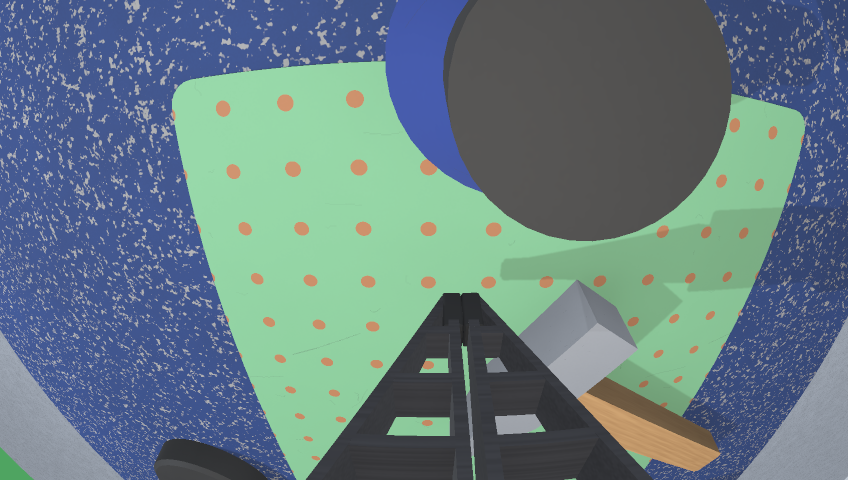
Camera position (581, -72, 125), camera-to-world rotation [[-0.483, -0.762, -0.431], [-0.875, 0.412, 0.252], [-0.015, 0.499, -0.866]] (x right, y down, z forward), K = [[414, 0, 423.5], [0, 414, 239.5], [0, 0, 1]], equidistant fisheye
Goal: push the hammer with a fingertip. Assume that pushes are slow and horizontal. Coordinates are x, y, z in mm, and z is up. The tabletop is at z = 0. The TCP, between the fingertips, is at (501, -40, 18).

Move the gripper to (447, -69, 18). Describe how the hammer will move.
It slides, and turns clockwise by about 30° (seen from above).
